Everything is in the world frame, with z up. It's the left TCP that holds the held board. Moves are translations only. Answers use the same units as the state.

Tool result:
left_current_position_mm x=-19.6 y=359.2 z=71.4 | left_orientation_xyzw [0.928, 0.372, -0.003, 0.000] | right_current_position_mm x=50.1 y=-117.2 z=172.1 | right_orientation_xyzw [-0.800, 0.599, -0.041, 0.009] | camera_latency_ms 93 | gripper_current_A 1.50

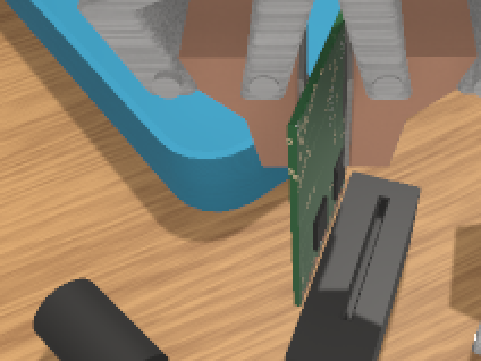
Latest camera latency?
93 ms
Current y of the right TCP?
-117.2
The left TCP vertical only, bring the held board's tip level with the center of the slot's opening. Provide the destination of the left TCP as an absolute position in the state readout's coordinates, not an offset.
x=-19.6 y=359.2 z=66.7
